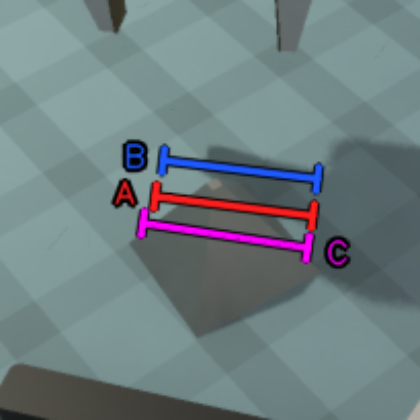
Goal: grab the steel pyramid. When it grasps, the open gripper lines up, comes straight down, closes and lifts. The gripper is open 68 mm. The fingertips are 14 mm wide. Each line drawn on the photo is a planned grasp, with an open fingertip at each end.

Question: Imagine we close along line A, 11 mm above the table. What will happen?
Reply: It slips out of the fingers as they lift.
